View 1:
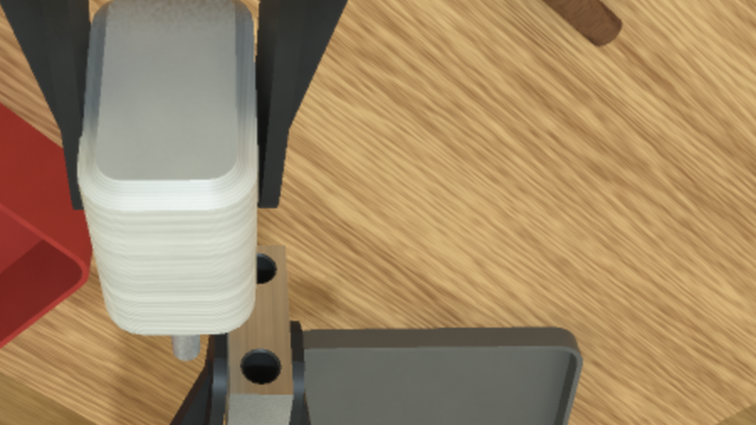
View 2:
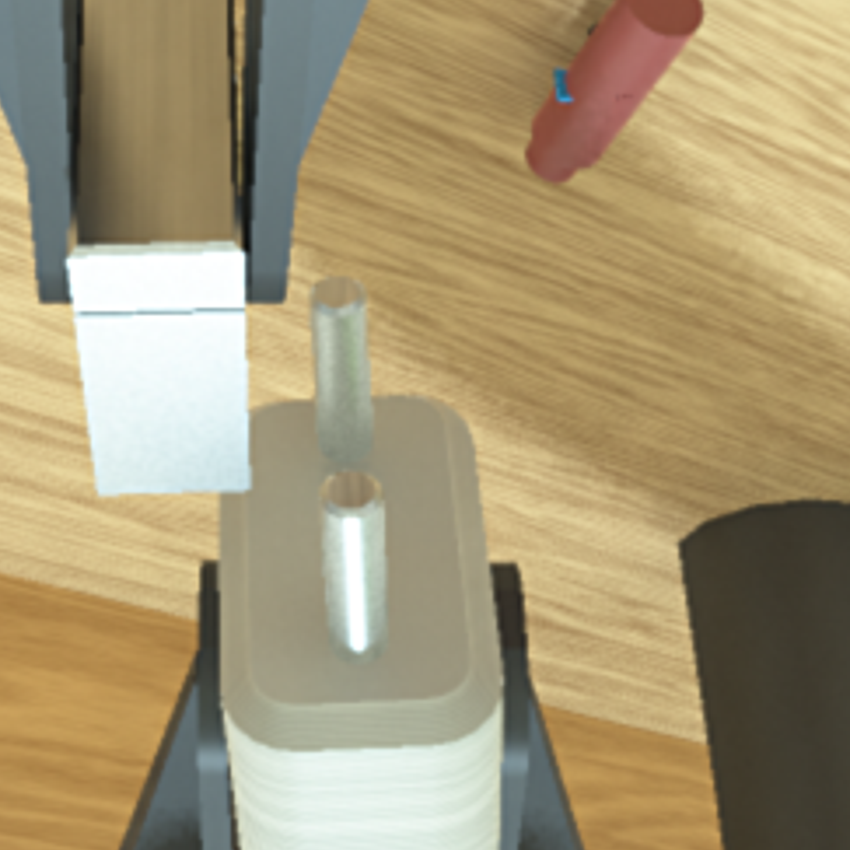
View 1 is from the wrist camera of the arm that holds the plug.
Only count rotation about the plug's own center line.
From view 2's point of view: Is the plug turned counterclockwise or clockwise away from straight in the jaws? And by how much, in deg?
counterclockwise, 2 degrees
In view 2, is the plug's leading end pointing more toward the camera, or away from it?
toward
